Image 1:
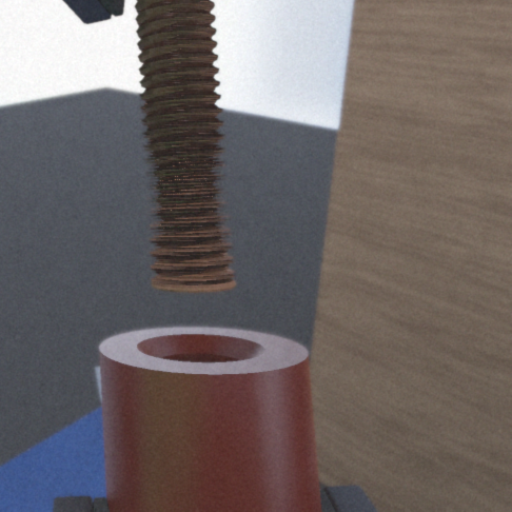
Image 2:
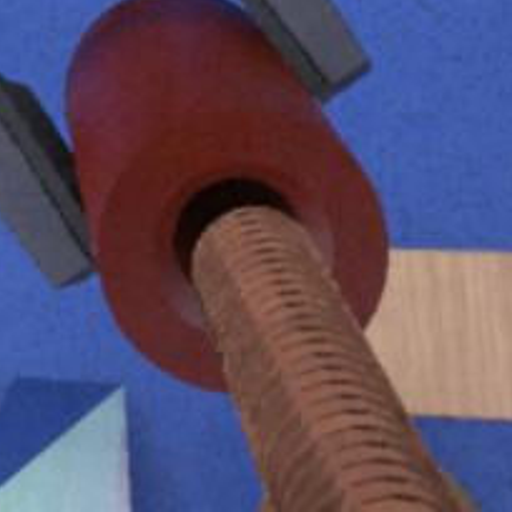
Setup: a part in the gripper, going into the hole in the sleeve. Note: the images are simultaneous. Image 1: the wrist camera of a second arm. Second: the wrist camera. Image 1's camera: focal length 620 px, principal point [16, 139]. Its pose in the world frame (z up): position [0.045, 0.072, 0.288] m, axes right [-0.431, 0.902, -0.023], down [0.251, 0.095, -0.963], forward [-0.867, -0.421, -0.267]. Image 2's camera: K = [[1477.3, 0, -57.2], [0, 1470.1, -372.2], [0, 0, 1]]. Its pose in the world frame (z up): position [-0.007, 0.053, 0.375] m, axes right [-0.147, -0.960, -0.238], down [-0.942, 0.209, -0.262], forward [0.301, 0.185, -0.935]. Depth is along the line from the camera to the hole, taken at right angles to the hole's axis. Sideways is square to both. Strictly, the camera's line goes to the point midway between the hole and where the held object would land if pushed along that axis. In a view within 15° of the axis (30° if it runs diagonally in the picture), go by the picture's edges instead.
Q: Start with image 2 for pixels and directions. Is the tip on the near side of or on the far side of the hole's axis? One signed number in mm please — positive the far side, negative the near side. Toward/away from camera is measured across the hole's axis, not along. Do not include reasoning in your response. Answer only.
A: -2.1
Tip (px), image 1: [192, 287]
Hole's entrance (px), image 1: [199, 346]
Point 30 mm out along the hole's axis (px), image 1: [182, 99]
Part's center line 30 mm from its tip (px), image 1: [176, 38]
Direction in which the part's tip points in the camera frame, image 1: [0.04, 0.99, -0.10]
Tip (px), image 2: [254, 267]
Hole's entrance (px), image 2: [242, 251]
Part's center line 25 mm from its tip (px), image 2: [340, 460]
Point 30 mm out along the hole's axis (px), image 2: [338, 471]
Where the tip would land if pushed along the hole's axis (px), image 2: [236, 226]
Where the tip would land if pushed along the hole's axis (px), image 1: [197, 351]
